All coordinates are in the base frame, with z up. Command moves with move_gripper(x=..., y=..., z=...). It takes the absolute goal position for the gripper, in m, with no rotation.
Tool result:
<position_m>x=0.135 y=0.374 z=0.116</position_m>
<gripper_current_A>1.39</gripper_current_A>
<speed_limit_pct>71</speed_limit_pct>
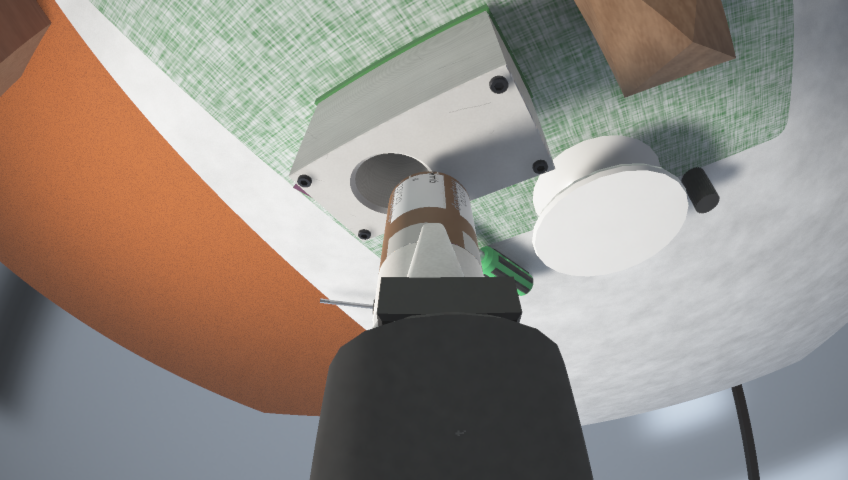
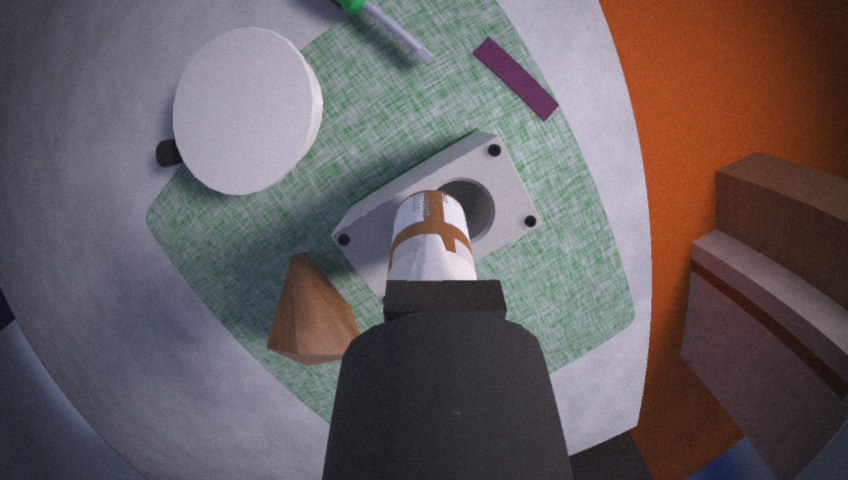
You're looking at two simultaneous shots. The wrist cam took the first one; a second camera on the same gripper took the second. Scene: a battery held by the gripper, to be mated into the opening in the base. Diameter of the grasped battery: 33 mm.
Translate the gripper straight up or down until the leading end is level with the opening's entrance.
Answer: move_gripper(x=0.135, y=0.374, z=0.104)
